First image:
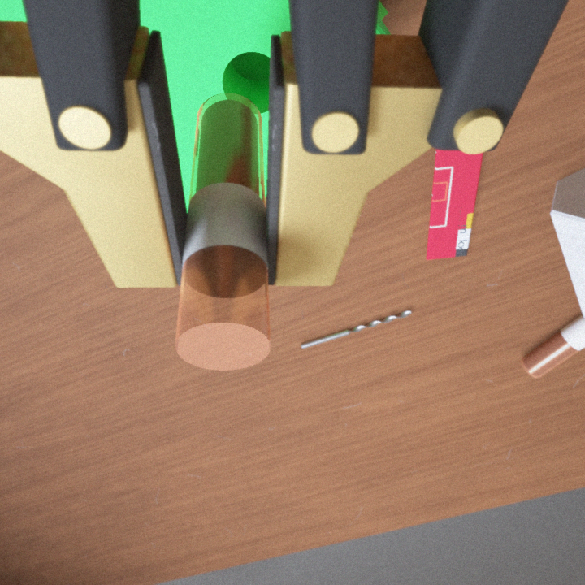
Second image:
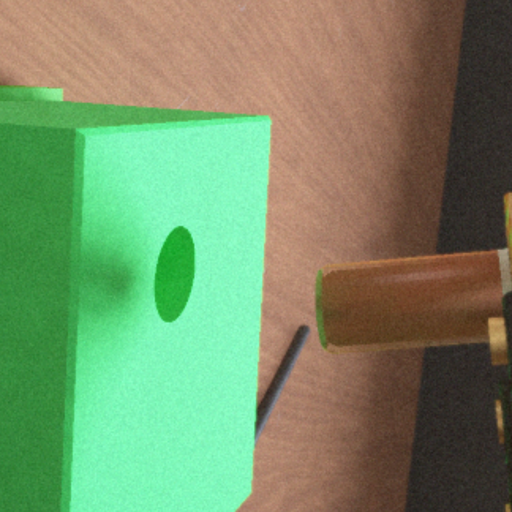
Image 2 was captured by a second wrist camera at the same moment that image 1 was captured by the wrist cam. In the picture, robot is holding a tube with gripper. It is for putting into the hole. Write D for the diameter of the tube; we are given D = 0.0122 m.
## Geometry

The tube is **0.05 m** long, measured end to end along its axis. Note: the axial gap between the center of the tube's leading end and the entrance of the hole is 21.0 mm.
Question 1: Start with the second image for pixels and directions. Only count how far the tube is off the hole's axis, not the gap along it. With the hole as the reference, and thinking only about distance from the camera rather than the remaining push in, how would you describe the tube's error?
Further from the camera than the target
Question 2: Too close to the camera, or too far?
Too far.
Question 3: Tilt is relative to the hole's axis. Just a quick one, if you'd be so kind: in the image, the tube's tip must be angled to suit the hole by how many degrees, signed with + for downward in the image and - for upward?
-10.7°
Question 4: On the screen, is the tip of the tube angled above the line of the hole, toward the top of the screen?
No
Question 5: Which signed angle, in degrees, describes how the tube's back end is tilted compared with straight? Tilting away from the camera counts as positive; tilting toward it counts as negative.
+5.2°
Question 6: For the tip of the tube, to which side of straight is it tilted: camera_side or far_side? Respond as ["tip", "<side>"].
["tip", "camera_side"]
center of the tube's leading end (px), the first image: [229, 119]
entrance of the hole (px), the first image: [253, 84]
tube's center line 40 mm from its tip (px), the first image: [225, 288]
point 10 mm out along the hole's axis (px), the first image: [251, 101]
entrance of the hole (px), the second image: [175, 274]
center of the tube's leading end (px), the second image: [322, 309]
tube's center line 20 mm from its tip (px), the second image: [466, 297]
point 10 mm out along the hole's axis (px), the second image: [243, 281]
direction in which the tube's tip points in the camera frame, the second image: [-0.99, 0.09, 0.07]
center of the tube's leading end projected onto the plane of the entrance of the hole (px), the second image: [180, 294]
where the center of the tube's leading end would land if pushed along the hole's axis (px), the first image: [235, 81]
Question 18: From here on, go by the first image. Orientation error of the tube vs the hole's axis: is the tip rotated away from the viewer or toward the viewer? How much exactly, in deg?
toward, 11.3 deg
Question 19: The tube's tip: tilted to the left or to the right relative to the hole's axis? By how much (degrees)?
left, 3.5 deg
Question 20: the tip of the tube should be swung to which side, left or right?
right
